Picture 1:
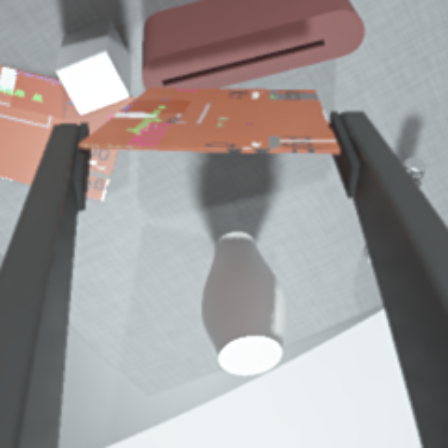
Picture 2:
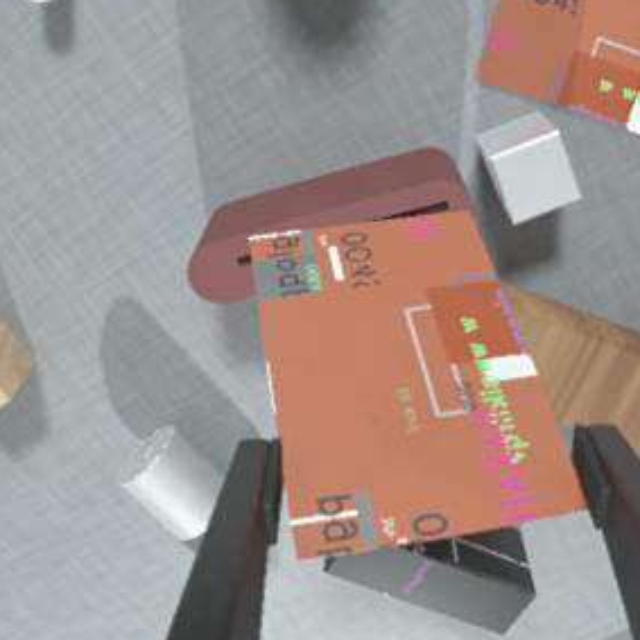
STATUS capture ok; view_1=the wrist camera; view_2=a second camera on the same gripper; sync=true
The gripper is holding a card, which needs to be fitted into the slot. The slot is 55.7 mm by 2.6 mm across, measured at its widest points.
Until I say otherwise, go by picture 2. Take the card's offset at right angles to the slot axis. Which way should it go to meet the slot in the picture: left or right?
Left
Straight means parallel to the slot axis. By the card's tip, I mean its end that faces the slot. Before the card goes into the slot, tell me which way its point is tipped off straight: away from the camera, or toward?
Toward
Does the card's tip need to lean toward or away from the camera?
It needs to lean away from the camera.
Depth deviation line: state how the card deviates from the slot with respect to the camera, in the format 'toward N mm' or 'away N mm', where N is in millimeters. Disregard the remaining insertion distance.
toward 5.4 mm
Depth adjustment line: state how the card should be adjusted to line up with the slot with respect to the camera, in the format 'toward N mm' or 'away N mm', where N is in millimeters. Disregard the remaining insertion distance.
away 5.4 mm
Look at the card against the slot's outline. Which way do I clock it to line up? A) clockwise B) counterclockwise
B
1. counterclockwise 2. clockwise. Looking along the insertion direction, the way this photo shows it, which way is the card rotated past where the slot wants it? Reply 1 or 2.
2
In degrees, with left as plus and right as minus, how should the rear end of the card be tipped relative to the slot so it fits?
+10°
